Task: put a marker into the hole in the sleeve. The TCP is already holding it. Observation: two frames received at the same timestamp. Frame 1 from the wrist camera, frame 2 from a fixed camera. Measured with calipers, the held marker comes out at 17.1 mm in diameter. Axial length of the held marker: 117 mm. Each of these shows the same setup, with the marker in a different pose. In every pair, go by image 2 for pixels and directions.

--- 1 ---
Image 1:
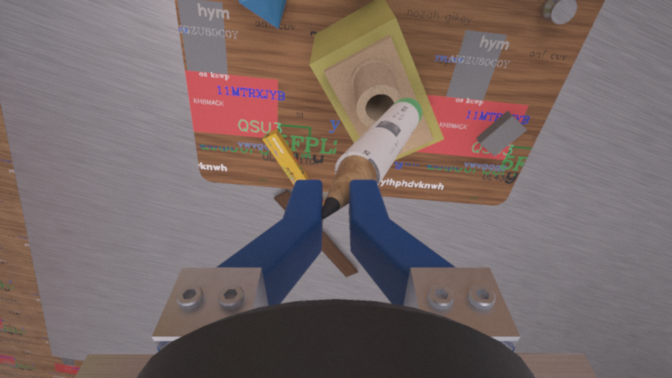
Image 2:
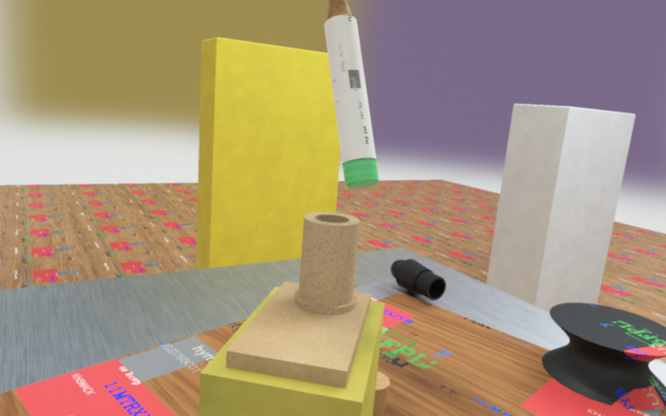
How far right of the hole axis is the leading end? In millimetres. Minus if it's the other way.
13.7
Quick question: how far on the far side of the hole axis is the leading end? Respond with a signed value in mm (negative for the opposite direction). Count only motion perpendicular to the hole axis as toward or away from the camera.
-2.9
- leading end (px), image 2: [362, 185]
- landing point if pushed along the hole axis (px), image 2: [358, 222]

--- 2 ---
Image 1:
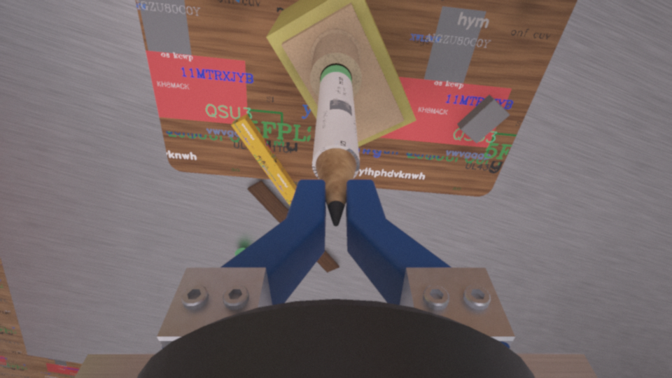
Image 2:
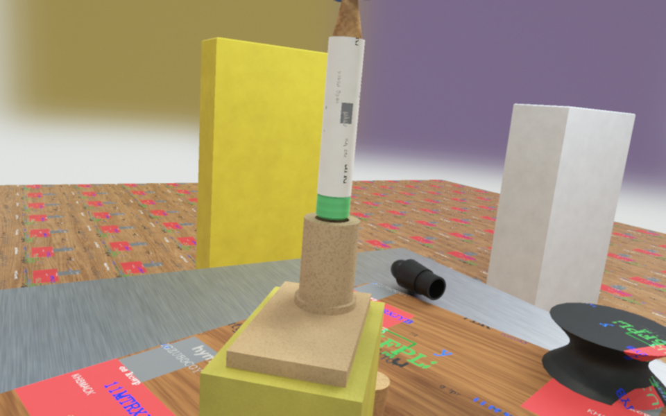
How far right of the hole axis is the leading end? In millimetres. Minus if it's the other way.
-0.1
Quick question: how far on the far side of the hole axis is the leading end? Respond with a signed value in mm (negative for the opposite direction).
-0.1
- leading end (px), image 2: [332, 216]
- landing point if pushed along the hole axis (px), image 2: [332, 218]

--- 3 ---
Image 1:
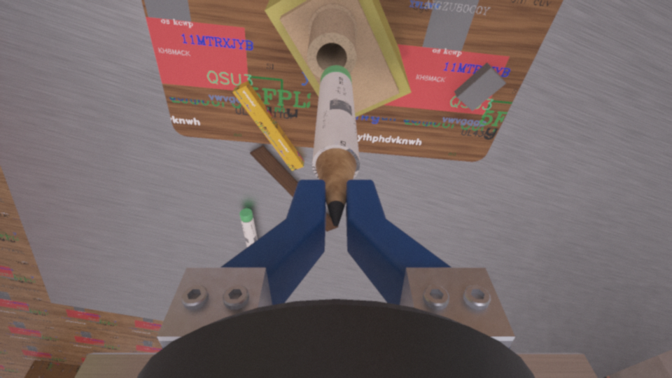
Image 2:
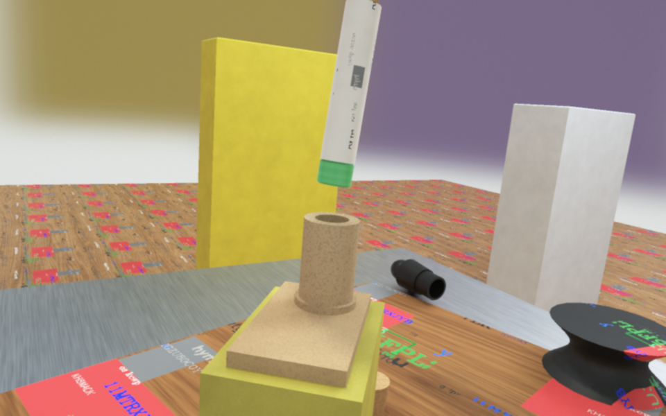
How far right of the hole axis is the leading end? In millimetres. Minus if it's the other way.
-0.7
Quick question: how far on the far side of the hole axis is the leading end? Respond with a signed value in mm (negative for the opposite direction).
-5.2
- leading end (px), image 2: [333, 184]
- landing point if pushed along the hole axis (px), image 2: [330, 220]

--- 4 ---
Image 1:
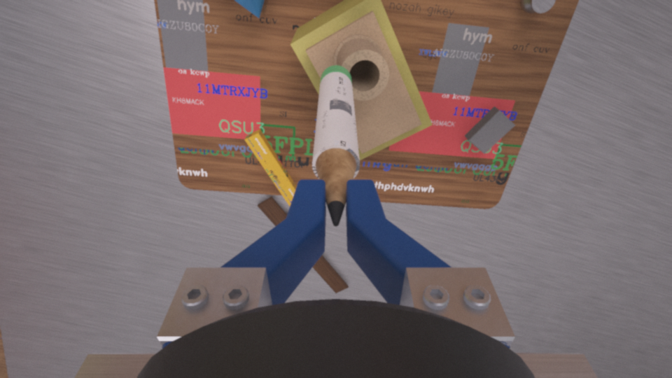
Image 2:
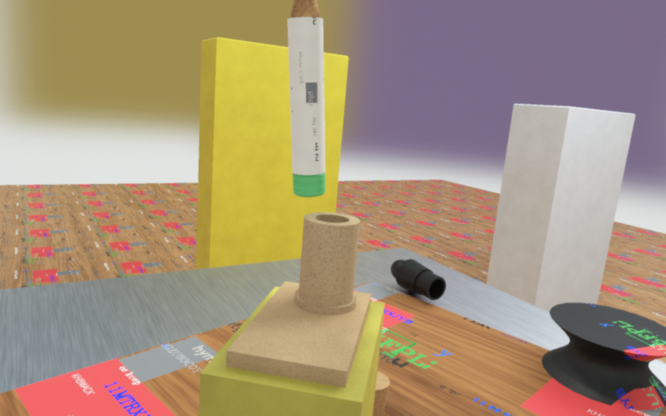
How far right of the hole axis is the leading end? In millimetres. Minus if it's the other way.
-12.8
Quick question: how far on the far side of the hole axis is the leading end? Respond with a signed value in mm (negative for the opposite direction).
10.7
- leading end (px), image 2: [309, 193]
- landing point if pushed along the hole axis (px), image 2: [308, 212]
